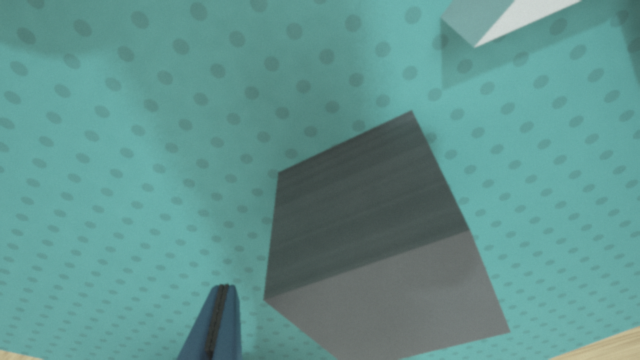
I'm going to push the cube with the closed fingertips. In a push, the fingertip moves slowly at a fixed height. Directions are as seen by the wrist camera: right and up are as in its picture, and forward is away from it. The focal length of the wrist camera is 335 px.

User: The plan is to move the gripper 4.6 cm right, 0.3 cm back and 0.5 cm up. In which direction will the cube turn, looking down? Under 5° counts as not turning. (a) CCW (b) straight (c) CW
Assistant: a
